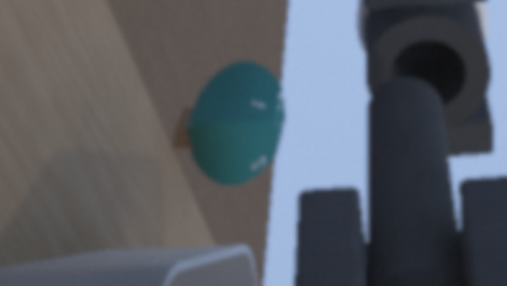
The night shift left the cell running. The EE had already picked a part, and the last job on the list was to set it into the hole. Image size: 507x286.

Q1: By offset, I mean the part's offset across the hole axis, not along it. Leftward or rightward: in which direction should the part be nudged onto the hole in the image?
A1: Rightward
